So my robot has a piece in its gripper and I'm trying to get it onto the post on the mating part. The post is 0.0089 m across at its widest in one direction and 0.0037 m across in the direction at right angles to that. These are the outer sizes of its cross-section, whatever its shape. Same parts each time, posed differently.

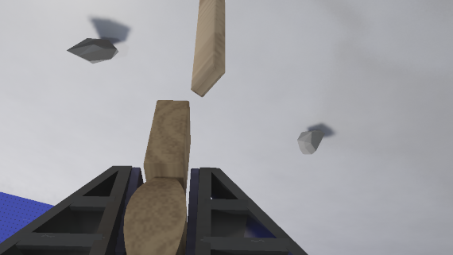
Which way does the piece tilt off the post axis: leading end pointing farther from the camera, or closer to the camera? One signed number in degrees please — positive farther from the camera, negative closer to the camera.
3

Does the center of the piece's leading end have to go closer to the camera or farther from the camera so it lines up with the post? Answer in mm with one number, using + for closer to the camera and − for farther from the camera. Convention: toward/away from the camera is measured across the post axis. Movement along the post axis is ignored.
10.9

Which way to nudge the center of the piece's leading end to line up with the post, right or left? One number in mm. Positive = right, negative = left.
7.0

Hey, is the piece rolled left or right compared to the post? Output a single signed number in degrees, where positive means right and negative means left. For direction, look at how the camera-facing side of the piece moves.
-37
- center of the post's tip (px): x=207, y=83
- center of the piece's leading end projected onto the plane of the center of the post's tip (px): x=175, y=117

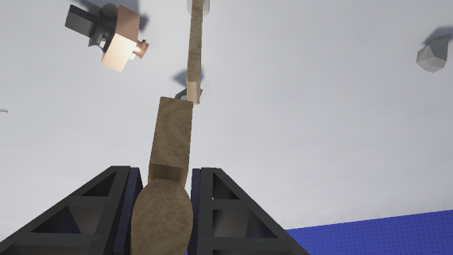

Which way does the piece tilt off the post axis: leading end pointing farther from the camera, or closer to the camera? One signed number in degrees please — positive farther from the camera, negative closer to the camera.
0

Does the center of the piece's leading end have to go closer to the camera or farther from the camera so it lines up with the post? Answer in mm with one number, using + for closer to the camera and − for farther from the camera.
-1.8

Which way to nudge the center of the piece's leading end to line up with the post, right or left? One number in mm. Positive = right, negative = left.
4.5

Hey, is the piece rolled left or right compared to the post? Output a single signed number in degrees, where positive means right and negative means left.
10
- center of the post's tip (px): x=193, y=92
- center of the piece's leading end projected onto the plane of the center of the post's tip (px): x=177, y=85

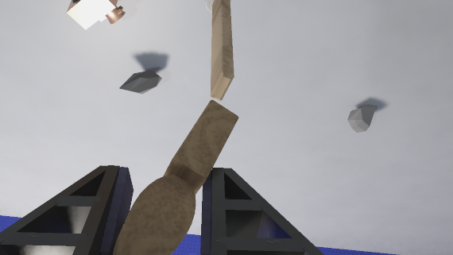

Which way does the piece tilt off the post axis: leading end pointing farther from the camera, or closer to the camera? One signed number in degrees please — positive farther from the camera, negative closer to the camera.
3

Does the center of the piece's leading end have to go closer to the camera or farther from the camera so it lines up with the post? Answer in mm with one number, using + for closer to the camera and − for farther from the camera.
-0.8

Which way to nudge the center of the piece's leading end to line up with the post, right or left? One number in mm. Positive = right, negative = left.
2.0

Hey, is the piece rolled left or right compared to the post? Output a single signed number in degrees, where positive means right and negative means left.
1
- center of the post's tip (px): x=222, y=88
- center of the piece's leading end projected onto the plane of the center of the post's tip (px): x=214, y=86

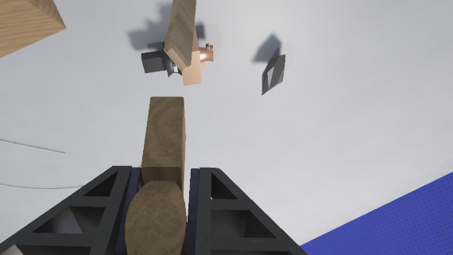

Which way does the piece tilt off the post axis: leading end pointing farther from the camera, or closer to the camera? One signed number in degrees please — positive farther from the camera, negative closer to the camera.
-2

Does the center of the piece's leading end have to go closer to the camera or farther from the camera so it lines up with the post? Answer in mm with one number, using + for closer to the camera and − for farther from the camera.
-0.1

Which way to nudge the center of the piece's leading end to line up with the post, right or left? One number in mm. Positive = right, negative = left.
0.1

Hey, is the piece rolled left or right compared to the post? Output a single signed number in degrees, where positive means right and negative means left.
36
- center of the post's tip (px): x=177, y=59
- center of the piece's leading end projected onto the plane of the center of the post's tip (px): x=177, y=59

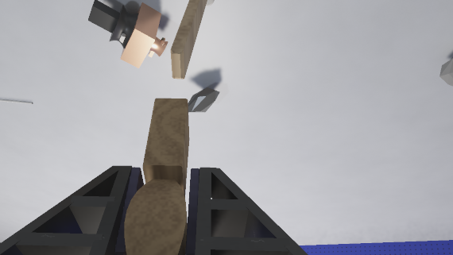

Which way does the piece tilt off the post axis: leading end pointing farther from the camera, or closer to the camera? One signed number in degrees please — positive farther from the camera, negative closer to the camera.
0

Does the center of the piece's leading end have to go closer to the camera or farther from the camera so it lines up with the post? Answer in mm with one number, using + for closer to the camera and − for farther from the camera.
2.1

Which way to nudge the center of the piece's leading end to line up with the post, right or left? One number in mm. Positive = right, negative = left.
-3.2

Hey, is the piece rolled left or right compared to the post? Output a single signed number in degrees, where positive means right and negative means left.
0
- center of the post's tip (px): x=177, y=66
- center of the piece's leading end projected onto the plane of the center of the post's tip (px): x=185, y=76

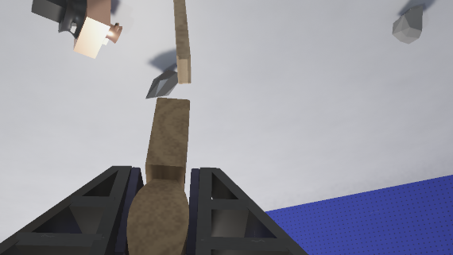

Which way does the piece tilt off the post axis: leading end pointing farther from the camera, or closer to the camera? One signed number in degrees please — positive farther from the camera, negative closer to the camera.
2

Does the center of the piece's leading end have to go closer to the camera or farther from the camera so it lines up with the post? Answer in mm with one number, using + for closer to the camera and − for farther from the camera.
3.3

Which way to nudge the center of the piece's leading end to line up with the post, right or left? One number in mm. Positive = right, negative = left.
3.5

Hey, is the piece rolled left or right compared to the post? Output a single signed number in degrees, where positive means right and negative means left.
4
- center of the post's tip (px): x=184, y=71
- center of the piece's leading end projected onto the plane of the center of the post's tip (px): x=172, y=82

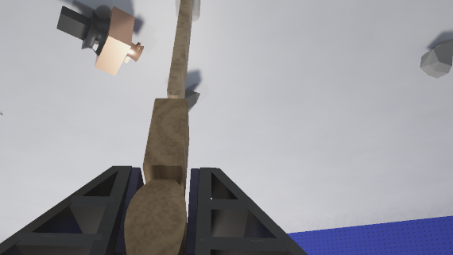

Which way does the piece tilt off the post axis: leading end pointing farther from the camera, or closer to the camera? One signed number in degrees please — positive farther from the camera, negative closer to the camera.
0

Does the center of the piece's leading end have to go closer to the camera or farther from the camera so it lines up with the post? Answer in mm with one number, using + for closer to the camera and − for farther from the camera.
0.0

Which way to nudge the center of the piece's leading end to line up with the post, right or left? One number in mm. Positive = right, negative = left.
0.0

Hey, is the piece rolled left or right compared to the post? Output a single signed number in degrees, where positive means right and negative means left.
0
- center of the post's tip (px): x=174, y=106
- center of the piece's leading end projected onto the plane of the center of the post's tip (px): x=174, y=106
